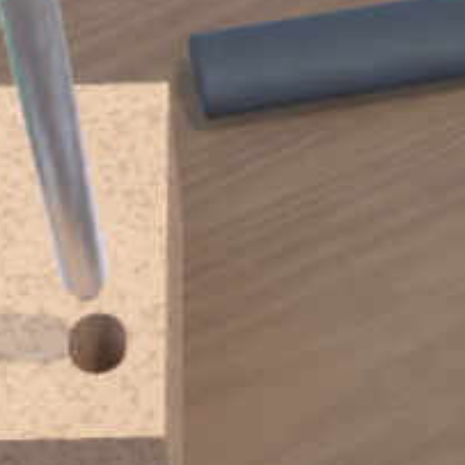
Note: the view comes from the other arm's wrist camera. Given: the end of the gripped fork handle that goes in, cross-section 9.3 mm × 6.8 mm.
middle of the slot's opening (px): (97, 343)
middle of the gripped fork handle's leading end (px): (87, 286)
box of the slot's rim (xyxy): [68, 313, 127, 373]
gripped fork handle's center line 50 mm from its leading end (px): (36, 43)
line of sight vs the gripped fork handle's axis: 37°
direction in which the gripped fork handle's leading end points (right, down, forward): [0.00, 0.42, 0.91]
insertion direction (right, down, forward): [0.00, 0.42, 0.91]
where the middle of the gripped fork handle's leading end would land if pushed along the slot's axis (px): (98, 343)
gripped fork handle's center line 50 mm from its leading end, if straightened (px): (36, 43)

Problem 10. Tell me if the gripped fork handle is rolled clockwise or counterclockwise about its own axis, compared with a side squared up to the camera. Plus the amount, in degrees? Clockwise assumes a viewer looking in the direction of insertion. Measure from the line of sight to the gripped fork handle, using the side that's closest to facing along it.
clockwise, 11°

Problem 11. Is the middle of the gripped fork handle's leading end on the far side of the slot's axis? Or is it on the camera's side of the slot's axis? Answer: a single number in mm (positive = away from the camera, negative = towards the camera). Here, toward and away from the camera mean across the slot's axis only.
0.0

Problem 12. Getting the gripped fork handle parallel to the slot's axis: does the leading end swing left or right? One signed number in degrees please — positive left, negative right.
0
